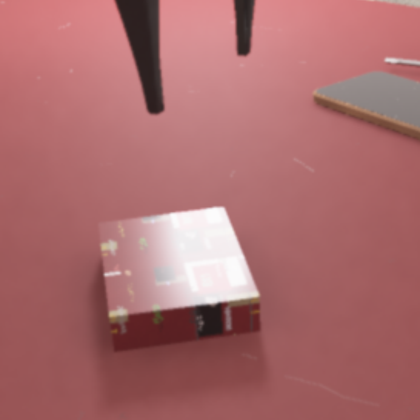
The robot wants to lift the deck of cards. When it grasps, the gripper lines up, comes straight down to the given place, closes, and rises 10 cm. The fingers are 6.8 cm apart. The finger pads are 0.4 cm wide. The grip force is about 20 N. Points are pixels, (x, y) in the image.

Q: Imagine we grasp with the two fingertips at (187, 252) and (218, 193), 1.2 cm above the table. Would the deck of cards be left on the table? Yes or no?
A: Yes
